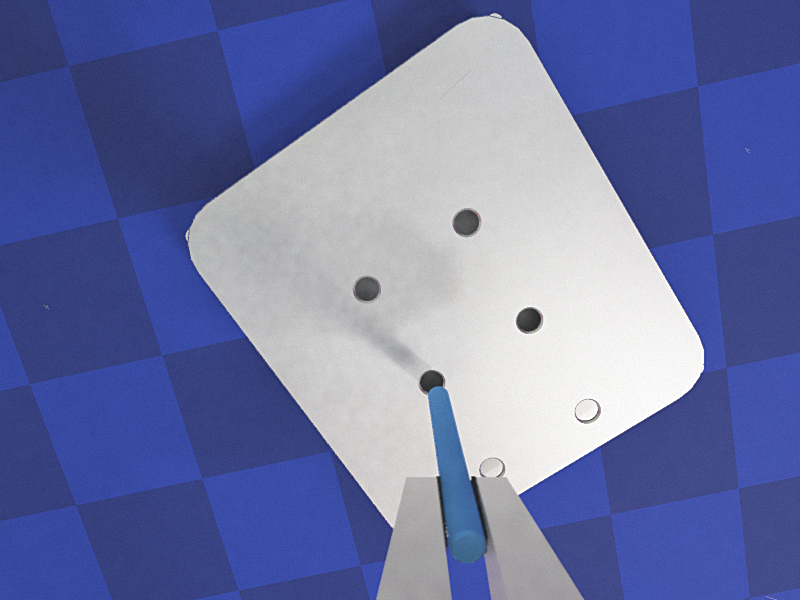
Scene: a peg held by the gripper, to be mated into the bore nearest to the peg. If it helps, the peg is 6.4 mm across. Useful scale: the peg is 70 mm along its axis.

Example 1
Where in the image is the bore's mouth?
(431,382)
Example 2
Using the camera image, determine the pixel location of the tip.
(438,395)
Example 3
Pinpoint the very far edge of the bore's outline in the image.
(434,393)
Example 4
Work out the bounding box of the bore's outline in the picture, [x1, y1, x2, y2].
[420, 371, 443, 394]
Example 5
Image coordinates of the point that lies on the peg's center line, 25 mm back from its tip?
(445,432)
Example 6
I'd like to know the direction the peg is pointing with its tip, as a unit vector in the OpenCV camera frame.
[0.00, -0.19, 0.98]
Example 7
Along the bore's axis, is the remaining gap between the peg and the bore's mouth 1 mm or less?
no
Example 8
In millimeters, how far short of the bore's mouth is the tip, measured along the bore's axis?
11.1 mm
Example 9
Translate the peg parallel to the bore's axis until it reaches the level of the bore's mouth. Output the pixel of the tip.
(435,382)
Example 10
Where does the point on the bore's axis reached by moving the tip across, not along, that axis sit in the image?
(434,395)
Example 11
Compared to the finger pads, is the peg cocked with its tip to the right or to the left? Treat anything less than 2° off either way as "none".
none
